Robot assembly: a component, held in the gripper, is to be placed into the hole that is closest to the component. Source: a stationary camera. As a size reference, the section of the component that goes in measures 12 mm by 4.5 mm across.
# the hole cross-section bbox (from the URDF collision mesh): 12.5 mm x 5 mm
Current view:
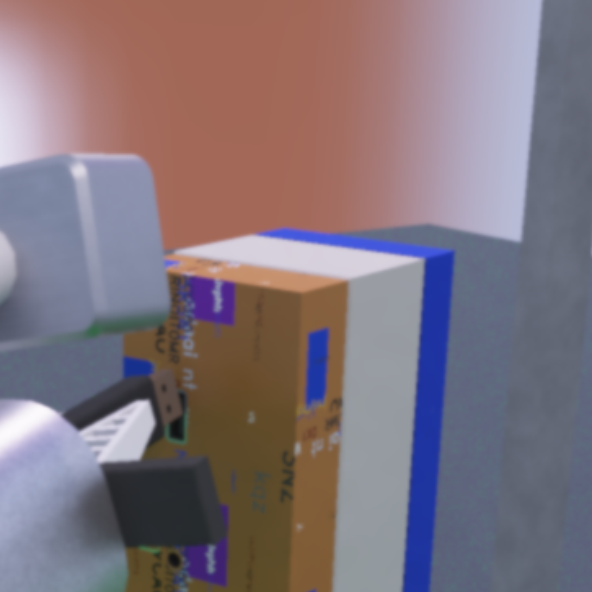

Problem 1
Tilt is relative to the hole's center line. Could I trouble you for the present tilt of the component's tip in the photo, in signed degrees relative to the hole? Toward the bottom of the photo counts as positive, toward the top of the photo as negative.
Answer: -8.0°
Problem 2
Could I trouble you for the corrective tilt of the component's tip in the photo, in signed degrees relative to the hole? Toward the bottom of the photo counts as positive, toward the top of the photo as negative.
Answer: +8.0°
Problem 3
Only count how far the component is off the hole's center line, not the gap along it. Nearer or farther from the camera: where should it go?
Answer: farther
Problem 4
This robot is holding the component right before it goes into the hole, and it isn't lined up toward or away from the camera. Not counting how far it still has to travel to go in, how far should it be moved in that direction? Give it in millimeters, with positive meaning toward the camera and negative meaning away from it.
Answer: -2.9 mm
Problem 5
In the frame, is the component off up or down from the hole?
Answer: up
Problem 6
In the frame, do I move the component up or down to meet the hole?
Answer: down
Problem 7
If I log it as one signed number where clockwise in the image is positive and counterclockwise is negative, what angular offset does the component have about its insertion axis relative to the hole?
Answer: -12.5°
